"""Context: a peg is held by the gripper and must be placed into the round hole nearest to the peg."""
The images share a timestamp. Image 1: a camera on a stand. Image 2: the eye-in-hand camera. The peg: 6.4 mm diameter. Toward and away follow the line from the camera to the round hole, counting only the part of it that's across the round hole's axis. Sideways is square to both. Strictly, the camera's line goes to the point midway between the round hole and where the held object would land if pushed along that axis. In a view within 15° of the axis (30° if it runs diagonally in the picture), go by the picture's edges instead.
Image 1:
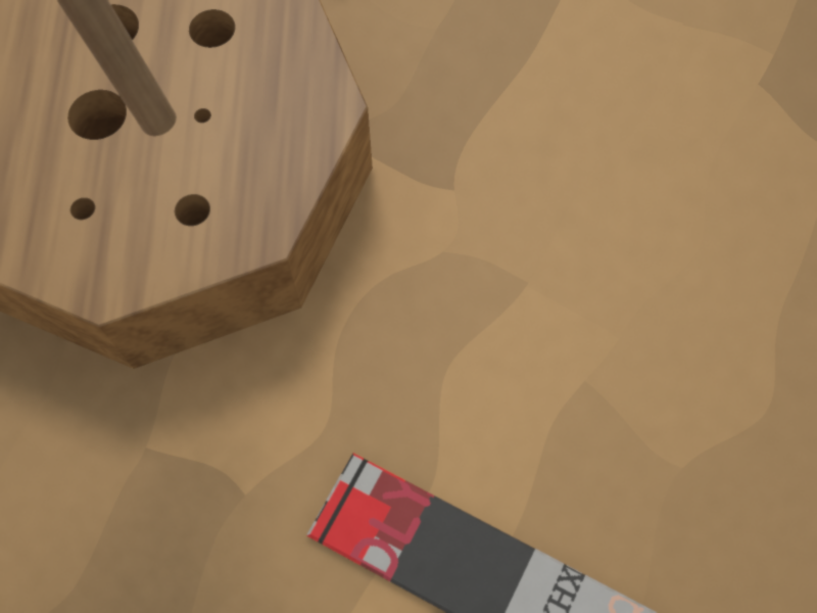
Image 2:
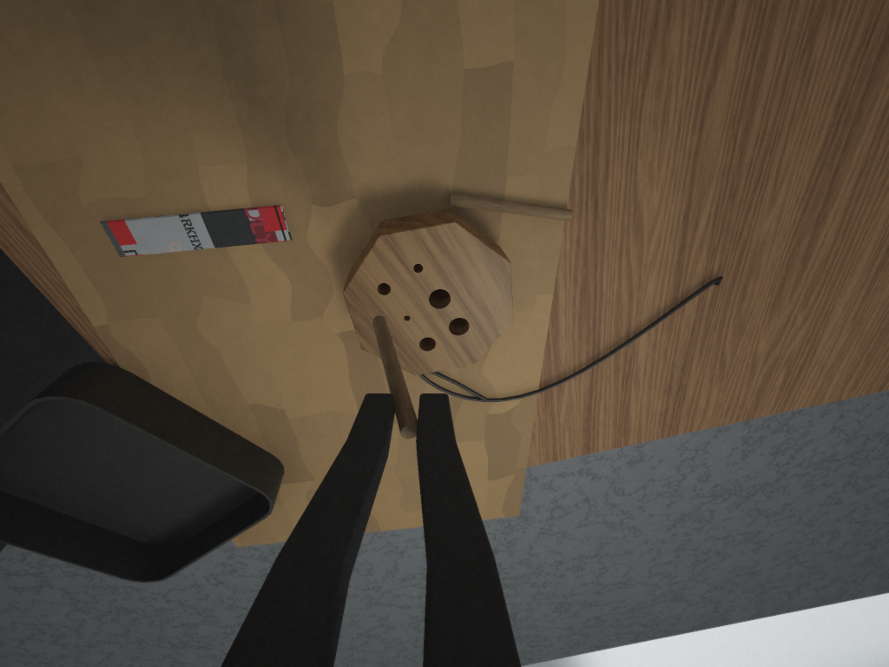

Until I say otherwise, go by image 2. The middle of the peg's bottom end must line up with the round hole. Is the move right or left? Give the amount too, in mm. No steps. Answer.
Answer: Right, 1 mm
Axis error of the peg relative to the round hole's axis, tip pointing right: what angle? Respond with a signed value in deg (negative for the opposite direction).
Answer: -11
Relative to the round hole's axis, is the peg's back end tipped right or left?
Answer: Right
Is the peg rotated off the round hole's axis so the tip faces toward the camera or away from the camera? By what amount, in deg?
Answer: Away, 2°
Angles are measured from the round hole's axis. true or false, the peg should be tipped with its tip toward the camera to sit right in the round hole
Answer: true
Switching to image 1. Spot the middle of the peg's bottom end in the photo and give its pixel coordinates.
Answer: (158, 121)
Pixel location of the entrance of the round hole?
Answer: (192, 210)
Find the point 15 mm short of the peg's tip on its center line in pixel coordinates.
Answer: (122, 63)
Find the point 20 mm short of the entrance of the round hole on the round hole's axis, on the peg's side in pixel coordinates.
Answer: (170, 160)
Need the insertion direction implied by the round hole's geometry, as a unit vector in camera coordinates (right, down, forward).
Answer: [0.01, 0.37, 0.93]
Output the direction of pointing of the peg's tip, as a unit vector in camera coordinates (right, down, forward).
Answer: [0.17, 0.45, 0.88]
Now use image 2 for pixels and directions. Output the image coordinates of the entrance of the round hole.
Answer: (384, 289)
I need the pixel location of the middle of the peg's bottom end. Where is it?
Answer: (379, 321)
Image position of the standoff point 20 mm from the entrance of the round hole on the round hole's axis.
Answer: (382, 306)
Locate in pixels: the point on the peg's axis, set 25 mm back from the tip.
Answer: (387, 350)
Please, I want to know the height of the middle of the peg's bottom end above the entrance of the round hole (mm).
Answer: 34 mm
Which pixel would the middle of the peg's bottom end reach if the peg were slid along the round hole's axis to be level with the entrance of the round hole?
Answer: (382, 289)
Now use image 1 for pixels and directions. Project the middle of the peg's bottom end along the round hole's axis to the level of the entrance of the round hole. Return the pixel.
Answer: (197, 211)
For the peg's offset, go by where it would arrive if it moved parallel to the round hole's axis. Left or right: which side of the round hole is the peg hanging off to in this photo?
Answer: right
